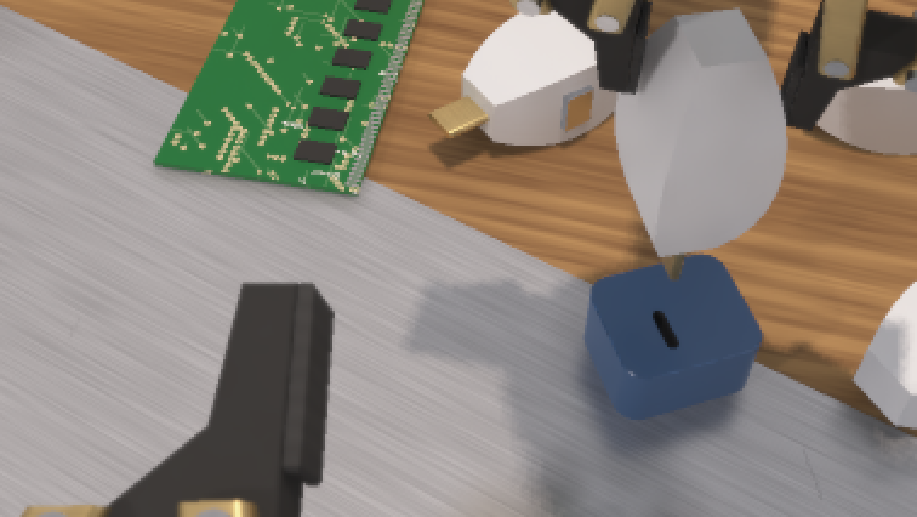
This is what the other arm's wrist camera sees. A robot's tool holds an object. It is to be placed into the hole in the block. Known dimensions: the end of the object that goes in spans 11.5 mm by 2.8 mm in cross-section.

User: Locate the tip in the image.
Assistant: [668, 263]
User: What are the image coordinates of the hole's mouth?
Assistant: [665, 329]
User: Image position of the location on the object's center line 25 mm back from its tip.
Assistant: [684, 194]
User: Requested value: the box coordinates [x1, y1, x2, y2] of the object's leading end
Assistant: [656, 246, 680, 281]
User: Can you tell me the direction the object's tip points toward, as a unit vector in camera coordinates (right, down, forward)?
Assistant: [-0.09, 0.64, 0.76]
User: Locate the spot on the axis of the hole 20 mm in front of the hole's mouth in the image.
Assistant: [677, 279]
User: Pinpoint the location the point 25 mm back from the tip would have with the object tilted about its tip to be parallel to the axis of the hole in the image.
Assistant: [684, 194]
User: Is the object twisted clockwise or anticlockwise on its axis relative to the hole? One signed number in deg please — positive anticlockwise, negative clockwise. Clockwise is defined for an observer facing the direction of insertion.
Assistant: -5
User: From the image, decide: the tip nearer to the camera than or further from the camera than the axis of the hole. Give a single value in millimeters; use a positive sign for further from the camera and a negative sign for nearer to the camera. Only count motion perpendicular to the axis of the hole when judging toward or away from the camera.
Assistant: 12
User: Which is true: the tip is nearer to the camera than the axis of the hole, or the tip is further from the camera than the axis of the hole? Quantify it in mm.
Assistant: Further, 12 mm
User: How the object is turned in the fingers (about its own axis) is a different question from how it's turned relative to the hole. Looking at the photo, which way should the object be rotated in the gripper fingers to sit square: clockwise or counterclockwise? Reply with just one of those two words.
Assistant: clockwise
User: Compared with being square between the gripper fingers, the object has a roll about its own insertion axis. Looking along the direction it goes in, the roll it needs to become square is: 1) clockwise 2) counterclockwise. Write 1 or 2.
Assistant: 1
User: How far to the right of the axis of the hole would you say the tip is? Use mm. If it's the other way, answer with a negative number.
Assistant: -3
